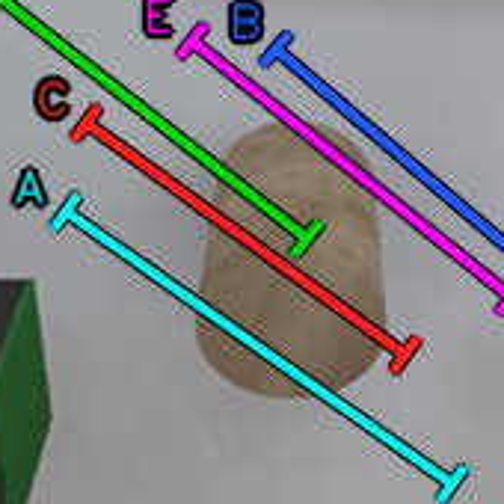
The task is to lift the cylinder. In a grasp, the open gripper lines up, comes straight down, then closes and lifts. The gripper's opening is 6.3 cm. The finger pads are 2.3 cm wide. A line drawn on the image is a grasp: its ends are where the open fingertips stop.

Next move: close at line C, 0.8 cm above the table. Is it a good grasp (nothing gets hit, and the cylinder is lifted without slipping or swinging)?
Yes.
